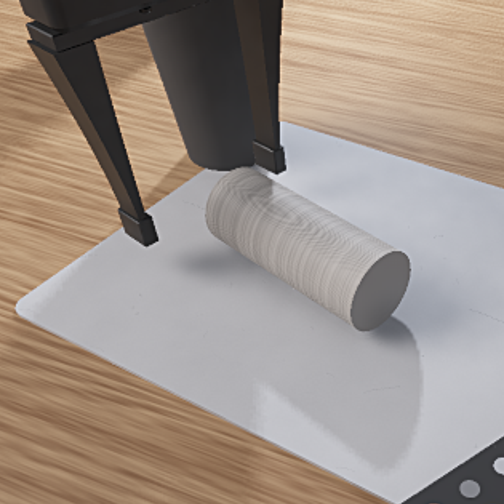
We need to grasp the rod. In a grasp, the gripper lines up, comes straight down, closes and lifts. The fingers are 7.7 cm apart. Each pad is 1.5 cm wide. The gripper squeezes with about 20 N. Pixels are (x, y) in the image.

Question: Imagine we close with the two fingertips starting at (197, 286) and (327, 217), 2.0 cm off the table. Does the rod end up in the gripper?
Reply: Yes
